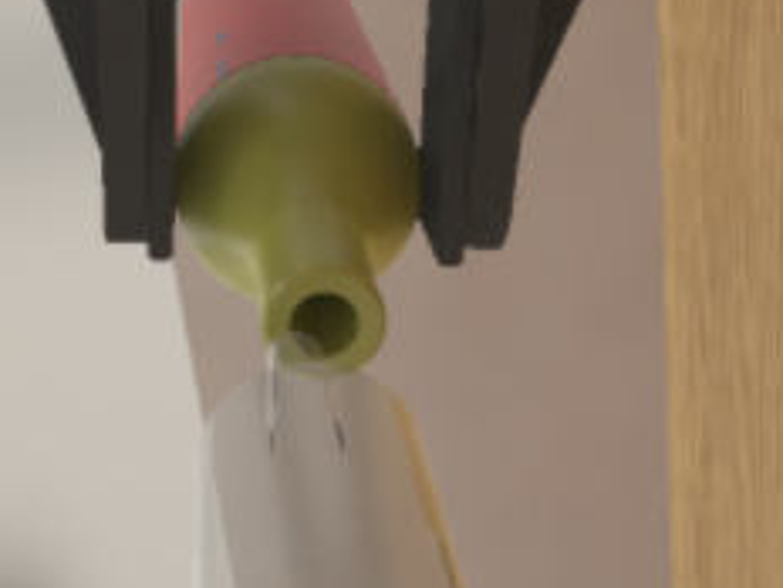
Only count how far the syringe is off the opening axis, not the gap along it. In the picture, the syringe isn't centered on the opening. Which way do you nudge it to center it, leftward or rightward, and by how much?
Rightward, 2.4 mm
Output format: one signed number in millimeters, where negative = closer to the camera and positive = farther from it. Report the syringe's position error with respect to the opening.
1.3
